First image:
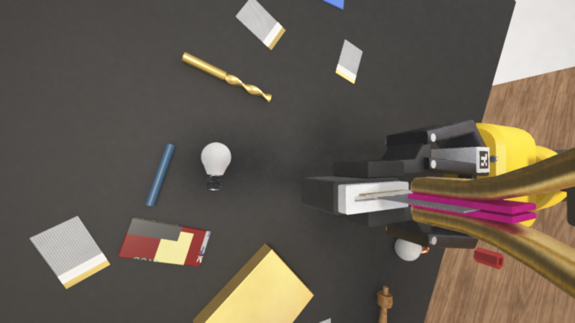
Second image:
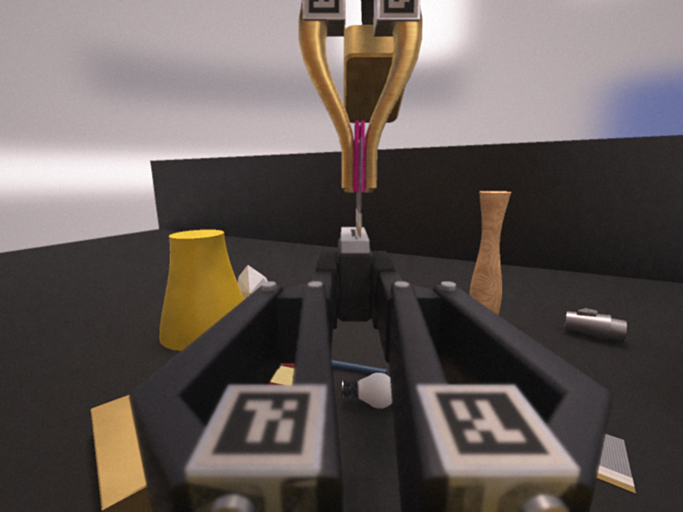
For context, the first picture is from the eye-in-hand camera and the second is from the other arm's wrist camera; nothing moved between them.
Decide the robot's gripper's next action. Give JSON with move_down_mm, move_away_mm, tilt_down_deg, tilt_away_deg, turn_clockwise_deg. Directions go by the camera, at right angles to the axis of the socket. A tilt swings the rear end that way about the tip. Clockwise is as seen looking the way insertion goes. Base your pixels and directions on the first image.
{"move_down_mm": 2.2, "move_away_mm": -0.8, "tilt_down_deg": 0, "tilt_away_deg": 1, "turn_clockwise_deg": 1}
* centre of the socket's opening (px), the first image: (379, 197)
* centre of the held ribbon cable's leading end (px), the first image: (382, 192)
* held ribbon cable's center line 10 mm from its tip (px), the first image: (401, 194)
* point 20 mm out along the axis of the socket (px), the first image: (422, 204)
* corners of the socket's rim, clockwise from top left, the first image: (355, 196), (401, 192), (401, 197), (355, 201)
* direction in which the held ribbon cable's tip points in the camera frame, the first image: [-0.42, 0.01, 0.91]
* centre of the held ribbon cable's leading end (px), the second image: (358, 232)
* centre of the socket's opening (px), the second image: (353, 233)
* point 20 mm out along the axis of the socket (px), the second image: (354, 190)
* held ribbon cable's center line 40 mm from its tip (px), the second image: (359, 143)
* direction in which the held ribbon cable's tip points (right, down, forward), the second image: [-0.01, 0.98, 0.19]
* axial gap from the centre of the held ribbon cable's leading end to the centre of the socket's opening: 0.0005 m
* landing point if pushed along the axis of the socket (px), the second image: (358, 233)
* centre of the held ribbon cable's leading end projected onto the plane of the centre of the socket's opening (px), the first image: (381, 192)
